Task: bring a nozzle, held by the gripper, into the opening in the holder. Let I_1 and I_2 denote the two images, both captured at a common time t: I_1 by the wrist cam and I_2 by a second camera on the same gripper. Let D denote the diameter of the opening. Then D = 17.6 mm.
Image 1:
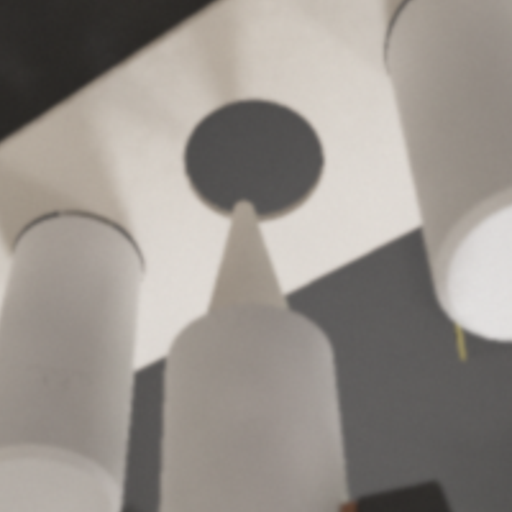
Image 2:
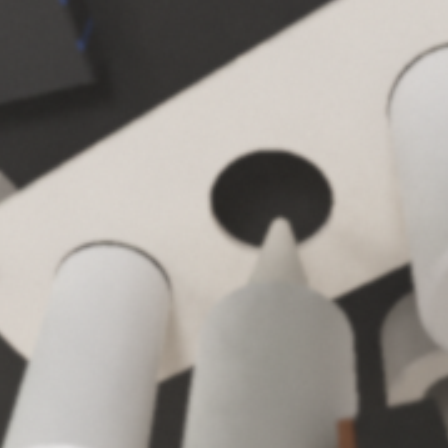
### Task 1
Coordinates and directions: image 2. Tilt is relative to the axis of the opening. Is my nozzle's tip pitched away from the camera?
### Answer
Yes.
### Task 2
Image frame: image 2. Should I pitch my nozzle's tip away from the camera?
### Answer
No.
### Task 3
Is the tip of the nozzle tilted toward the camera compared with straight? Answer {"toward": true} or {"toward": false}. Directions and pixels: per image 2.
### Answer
{"toward": false}
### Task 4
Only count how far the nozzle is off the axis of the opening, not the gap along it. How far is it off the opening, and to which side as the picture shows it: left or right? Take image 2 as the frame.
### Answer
1.3 mm to the right
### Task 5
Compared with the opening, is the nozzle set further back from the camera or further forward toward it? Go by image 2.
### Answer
Further forward
